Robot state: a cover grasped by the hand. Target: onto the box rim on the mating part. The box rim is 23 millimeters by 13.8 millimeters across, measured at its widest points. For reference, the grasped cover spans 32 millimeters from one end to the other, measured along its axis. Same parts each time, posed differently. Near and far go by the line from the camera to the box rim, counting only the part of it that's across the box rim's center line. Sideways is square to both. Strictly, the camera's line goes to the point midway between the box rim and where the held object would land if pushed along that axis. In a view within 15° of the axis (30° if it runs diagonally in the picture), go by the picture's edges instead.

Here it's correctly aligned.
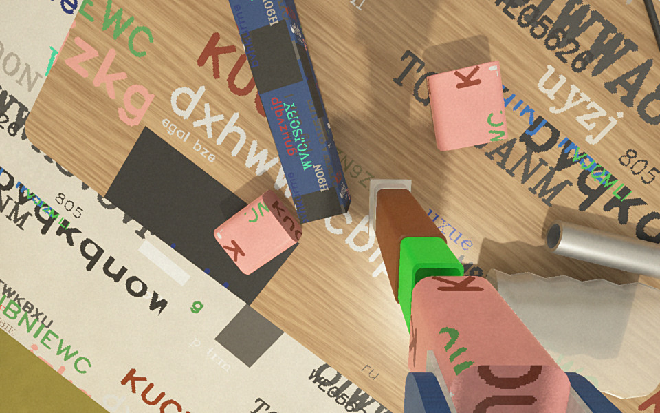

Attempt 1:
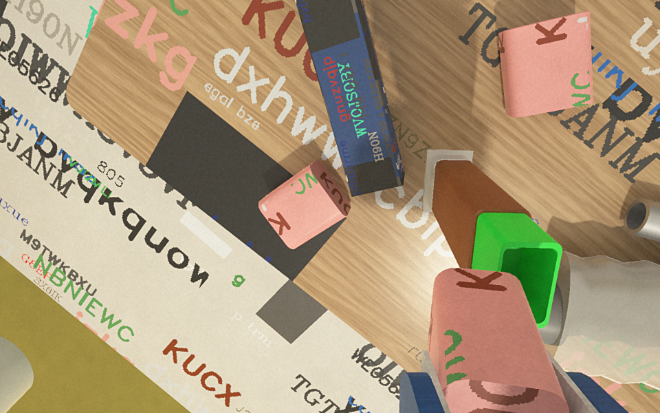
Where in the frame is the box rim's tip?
(525, 286)
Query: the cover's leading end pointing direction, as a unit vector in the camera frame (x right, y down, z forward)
[0.19, -0.40, 0.90]

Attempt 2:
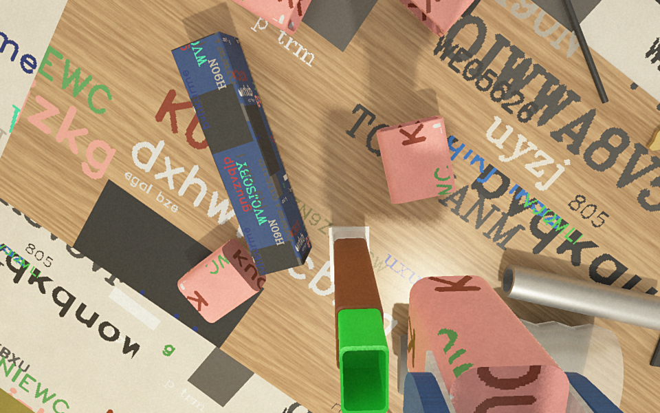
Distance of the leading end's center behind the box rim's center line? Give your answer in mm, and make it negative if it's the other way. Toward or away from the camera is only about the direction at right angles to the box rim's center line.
-17.9
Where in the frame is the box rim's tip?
(364, 381)
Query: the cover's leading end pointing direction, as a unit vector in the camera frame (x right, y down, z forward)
[-0.02, -0.27, 0.96]

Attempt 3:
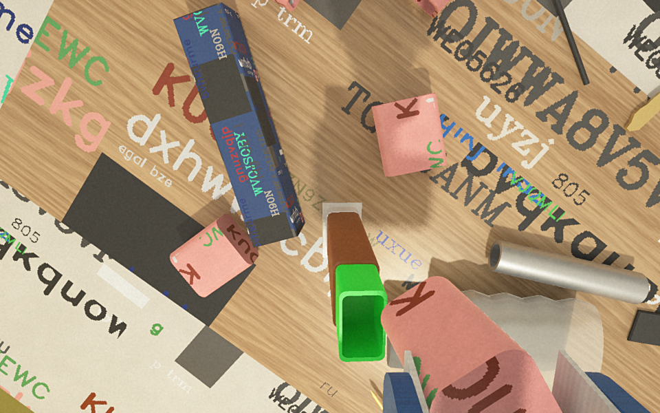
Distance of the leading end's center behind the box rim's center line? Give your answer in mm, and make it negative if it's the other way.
-3.2
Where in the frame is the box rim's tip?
(362, 327)
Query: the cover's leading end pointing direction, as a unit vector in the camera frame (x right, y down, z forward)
[-0.13, -0.19, 0.97]

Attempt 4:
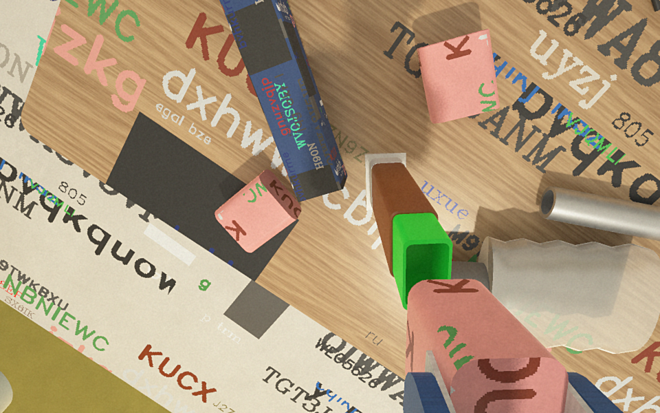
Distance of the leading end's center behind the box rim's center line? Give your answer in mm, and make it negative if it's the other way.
+4.0
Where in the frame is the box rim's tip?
(426, 275)
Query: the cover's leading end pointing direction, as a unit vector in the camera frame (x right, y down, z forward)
[-0.04, -0.20, 0.98]

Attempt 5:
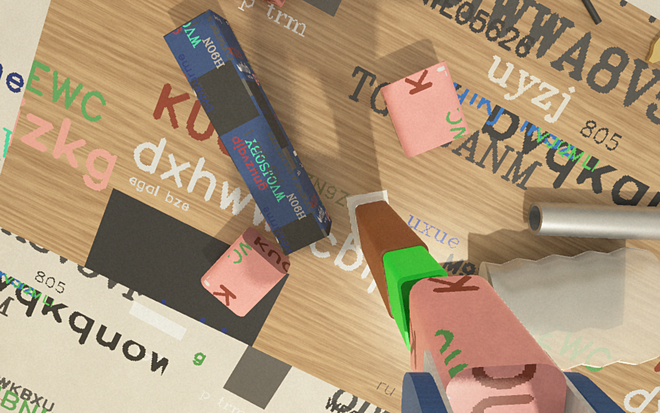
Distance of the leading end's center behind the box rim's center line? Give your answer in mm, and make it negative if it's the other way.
-0.4
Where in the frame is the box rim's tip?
(427, 312)
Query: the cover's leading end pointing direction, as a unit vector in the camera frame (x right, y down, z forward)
[0.00, -0.26, 0.97]

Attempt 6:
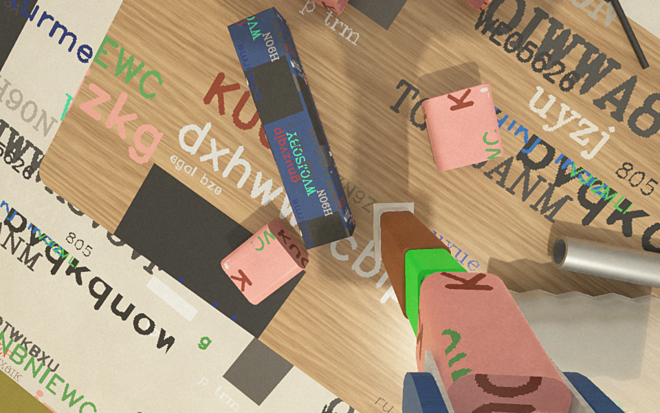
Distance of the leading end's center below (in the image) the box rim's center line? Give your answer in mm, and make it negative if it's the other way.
-2.2
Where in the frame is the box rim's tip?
(443, 309)
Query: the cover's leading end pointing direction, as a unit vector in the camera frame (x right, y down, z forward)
[0.07, -0.34, 0.94]

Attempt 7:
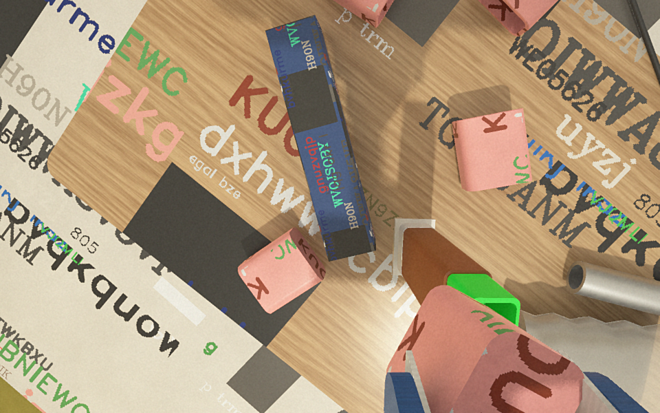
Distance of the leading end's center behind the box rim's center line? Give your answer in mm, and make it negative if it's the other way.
-13.6
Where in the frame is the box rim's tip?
(492, 337)
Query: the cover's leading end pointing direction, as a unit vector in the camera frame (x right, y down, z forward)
[-0.08, -0.03, 1.00]
